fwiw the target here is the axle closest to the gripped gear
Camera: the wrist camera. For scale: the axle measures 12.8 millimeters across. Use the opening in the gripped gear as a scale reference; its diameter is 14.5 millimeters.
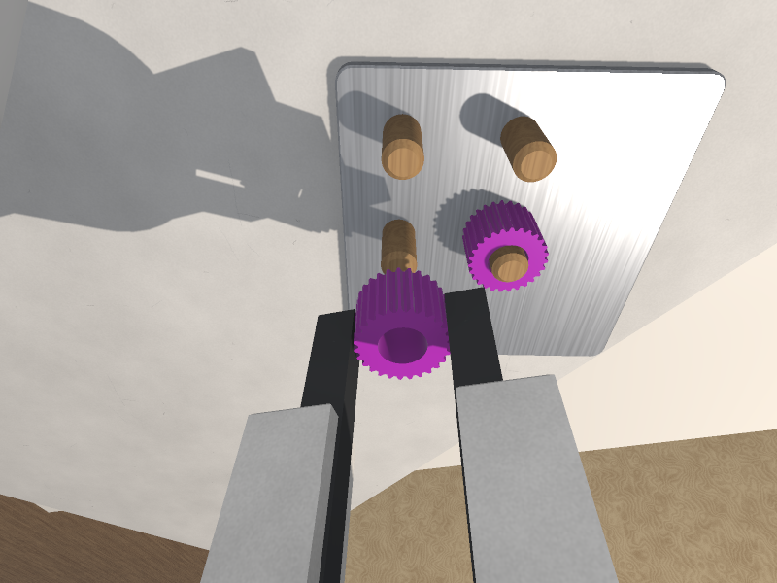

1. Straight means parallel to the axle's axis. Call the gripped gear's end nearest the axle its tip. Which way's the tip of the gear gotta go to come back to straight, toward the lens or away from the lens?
Toward
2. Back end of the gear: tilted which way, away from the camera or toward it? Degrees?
Toward the camera, 2°
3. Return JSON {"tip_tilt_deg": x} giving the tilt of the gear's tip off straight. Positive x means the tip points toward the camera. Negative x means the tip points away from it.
{"tip_tilt_deg": -2}
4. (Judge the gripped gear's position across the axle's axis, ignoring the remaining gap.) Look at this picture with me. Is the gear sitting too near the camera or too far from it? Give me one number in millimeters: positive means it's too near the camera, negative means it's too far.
-1.0 mm
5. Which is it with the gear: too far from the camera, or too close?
Too far from the camera, 1.0 mm.
